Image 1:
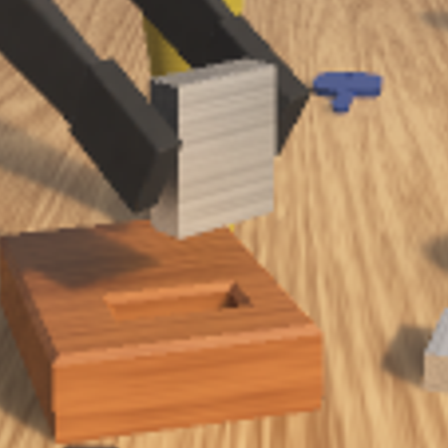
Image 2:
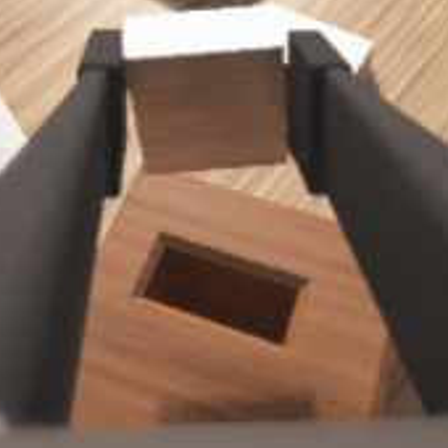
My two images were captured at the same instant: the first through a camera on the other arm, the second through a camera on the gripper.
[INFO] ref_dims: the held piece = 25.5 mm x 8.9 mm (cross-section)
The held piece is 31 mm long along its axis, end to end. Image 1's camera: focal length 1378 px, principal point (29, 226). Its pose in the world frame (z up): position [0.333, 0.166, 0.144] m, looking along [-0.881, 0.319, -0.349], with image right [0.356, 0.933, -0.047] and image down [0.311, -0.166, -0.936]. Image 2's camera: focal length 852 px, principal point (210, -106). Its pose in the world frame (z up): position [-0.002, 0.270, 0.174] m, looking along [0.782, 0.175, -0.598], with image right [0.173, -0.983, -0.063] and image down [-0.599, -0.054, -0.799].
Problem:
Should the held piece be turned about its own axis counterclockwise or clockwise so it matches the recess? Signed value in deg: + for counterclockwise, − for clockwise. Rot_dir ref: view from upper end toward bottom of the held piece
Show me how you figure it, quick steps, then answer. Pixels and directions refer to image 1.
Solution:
Across its bottom, its midline runs from (165, 233) to (259, 207)
Matched to the recess, that would run from (153, 226) to (271, 214)
So it's rolled about 23° counterclockwise
Final answer: -23
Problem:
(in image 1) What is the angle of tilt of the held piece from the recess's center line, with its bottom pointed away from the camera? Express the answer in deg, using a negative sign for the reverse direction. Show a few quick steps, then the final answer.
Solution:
If it were straight, the held piece would be seen about 70° from end-on
It's seen about 70° from end-on
Its upper end leans 70 - 70 = 0°
Final answer: 0
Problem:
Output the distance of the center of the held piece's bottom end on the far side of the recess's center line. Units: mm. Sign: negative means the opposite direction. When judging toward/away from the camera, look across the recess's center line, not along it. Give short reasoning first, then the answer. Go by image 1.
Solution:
Image 1: bottom at (213, 220), recess at (176, 300)
Image 2: bottom at (215, 149), recess at (220, 288)
Let g be the gap along the axis, d the offset away from image 1's camera, and s the offset to the right in image 1
s ≈ 7.9 mm
In image 1 it looks 16.5 mm out along the axis: 0.92 g + 0.4 d - 0.01 s = 16.5
In image 2 it looks 23.1 mm out along the axis: 0.48 g - 0.65 d + 0.59 s = 23.1
Solving: g = 23.0 mm, d = -11.4 mm
Final answer: -11.4
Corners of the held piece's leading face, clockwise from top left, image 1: (151, 228), (245, 201), (273, 212), (178, 239)
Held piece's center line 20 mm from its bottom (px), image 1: (213, 126)
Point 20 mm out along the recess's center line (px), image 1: (175, 215)
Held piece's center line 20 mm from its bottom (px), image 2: (207, 77)
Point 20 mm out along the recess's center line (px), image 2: (213, 228)
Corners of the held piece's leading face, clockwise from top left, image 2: (146, 134), (282, 124), (287, 164), (145, 175)
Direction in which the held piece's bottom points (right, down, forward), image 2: [0.07, 0.79, 0.61]
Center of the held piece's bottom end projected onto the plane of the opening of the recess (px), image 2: (222, 221)
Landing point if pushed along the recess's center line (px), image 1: (213, 321)
